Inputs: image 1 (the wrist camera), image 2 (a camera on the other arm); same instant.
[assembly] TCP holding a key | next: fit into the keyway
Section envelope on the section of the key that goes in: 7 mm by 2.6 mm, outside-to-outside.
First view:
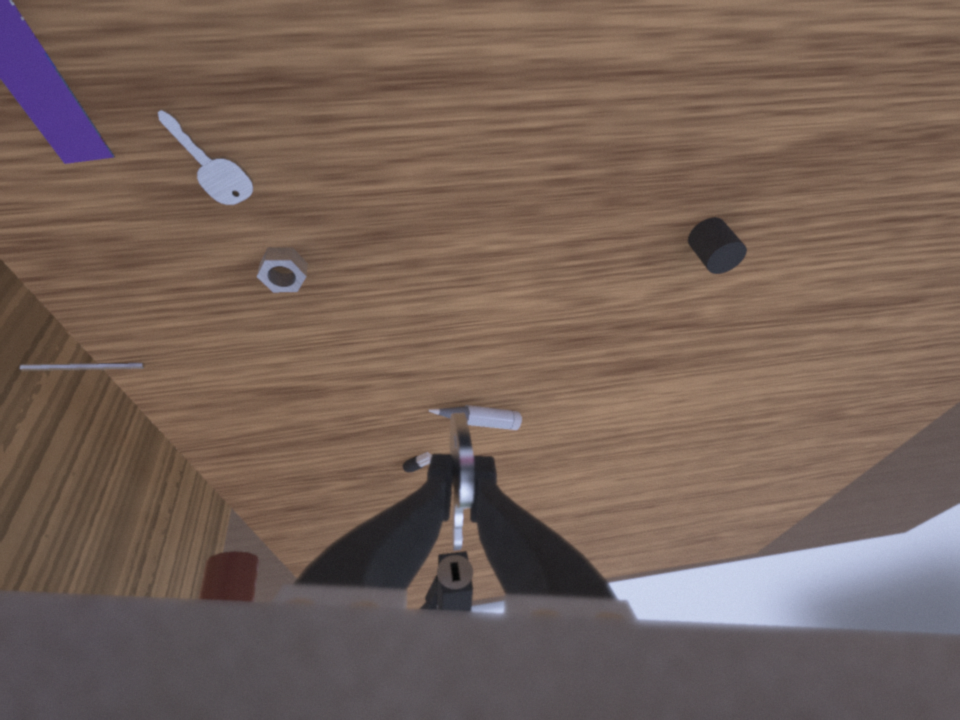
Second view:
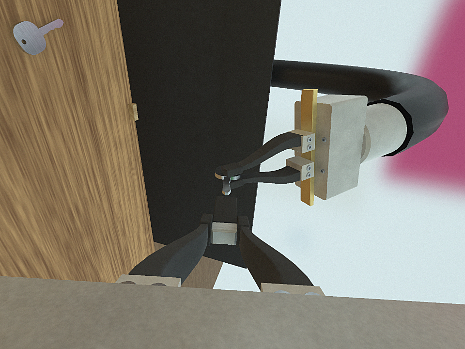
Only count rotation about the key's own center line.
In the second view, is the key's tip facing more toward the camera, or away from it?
toward
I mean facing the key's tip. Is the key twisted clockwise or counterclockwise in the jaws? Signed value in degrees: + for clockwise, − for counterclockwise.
10.2
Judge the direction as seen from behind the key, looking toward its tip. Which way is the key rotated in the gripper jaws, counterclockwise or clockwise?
counterclockwise
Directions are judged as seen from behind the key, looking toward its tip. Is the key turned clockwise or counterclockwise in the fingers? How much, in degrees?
counterclockwise, 10.2°
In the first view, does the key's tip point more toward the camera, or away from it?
away
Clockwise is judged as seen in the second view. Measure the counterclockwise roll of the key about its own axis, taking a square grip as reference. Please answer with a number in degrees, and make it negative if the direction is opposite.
-10.2
